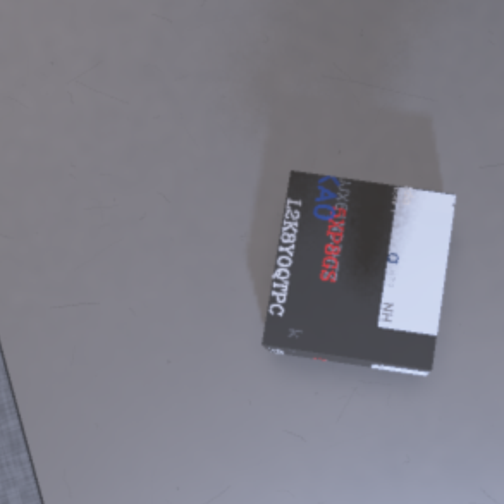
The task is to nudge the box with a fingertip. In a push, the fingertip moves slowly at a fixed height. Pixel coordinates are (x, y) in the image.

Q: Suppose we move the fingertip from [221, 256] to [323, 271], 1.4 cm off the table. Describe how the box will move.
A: It slides along with almost no turn.
